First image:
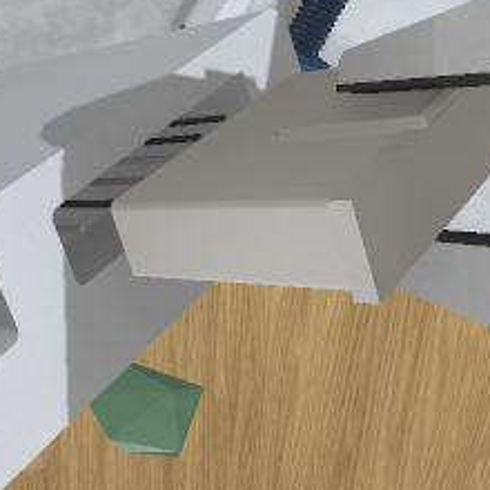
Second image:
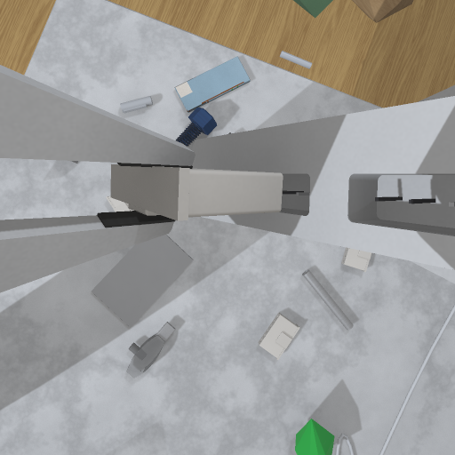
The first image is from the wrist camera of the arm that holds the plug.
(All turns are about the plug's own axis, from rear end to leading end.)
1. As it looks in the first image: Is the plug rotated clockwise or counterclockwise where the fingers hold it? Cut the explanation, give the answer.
counterclockwise
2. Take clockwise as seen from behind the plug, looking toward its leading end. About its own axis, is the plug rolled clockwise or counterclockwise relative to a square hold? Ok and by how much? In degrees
counterclockwise, 24°
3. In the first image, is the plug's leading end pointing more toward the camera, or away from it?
away
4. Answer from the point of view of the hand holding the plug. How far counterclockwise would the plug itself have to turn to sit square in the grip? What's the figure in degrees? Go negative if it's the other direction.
-24
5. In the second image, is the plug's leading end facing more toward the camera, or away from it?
away
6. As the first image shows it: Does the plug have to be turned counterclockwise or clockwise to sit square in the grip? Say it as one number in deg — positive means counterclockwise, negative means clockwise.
-24
